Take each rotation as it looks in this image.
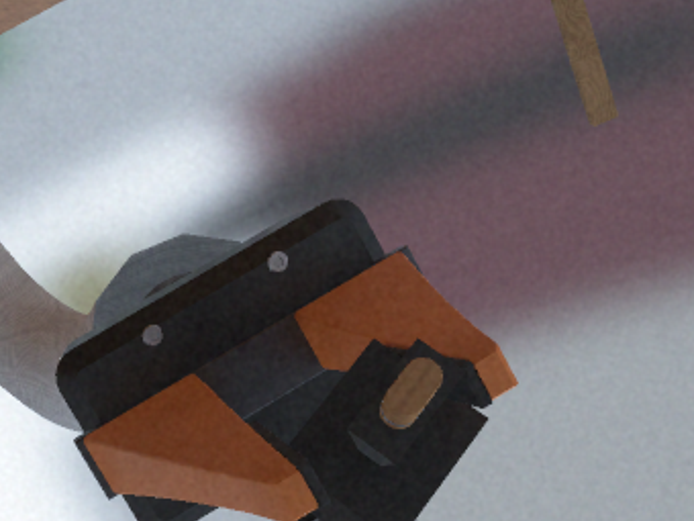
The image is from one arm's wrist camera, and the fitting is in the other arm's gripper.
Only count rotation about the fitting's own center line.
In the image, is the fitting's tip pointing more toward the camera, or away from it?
Toward

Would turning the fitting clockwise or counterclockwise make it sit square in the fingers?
Clockwise
